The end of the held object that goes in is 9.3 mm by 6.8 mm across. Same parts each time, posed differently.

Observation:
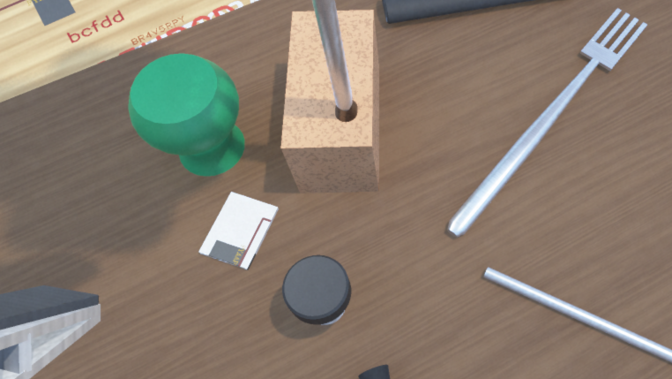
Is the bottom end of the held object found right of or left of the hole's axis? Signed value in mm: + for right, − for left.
0.0
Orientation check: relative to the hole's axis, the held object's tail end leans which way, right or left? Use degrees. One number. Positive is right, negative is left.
0

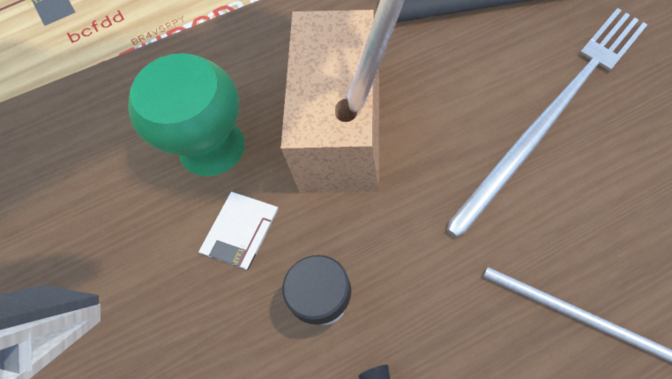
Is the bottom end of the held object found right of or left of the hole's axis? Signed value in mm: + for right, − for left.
3.3
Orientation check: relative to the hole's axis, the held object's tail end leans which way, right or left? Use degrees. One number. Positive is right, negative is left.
20

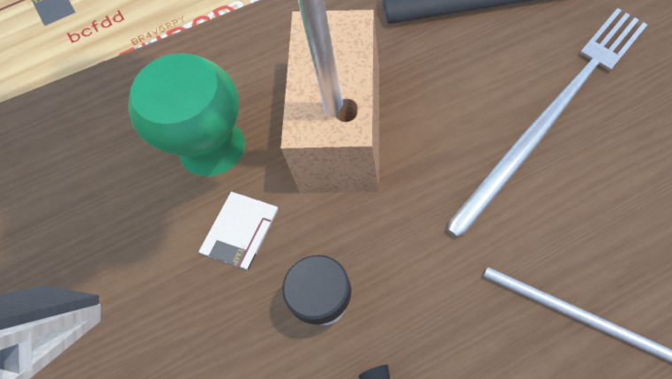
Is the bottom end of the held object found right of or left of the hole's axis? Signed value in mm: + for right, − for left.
-4.9
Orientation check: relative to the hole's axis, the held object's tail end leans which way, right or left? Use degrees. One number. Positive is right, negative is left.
1

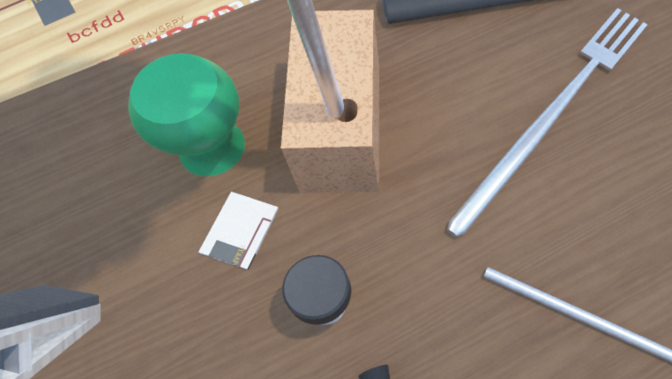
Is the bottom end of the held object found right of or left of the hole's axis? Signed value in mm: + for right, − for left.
-3.9
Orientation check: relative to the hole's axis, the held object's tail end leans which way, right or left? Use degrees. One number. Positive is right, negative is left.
-3
